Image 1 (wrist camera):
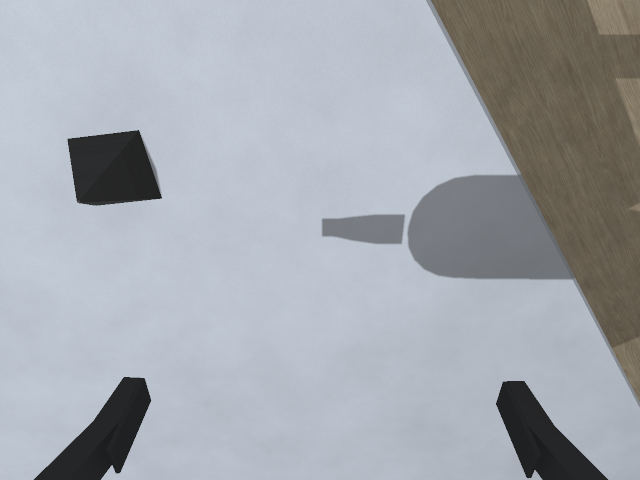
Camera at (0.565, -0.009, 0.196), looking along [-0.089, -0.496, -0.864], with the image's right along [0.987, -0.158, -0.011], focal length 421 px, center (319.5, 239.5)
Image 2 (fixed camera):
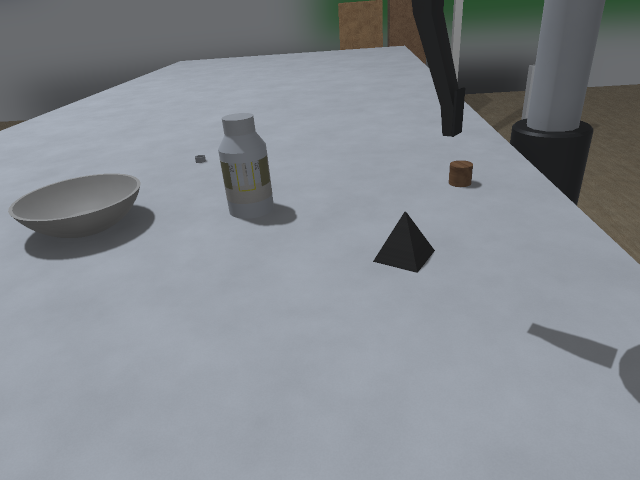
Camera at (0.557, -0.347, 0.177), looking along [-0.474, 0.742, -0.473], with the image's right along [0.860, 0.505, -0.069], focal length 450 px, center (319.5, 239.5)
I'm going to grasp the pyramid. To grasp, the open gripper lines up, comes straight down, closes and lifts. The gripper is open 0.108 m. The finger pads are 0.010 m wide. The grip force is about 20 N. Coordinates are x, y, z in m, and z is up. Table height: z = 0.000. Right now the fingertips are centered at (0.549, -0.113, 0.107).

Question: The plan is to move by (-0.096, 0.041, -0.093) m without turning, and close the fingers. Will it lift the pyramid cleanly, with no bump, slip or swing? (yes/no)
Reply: yes

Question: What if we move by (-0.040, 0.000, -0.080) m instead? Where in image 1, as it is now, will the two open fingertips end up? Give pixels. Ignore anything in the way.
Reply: (130, 262) and (354, 264)

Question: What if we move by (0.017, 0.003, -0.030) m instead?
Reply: (218, 312) and (517, 315)

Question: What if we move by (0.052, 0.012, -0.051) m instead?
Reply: (311, 248) and (590, 250)

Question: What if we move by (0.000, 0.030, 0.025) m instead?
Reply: (61, 388) and (545, 393)

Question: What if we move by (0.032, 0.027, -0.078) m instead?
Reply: (263, 192) and (515, 194)

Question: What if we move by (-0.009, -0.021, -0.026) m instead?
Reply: (171, 372) and (449, 374)

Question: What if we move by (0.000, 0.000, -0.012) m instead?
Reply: (161, 358) and (485, 361)
